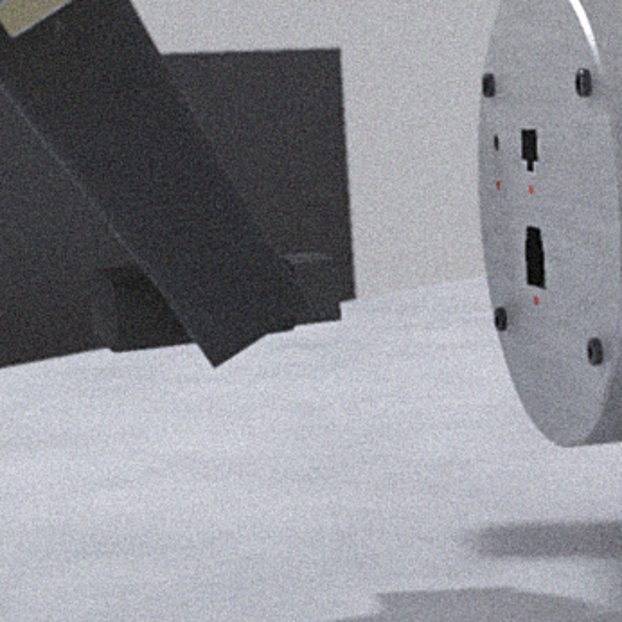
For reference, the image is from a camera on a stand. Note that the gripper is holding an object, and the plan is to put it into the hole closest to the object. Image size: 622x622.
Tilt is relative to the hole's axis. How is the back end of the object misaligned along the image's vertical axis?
Tilted down
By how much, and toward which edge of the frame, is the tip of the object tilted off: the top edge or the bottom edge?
2° toward the top edge
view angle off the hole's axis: 73°
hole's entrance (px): [534, 256]
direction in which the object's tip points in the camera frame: [0.90, -0.14, 0.42]
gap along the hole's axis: 46 mm
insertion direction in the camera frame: [0.96, -0.10, 0.27]
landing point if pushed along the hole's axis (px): [539, 268]
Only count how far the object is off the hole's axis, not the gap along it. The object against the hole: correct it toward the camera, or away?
away
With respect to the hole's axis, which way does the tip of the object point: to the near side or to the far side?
far side
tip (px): [328, 284]
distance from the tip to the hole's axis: 4 mm
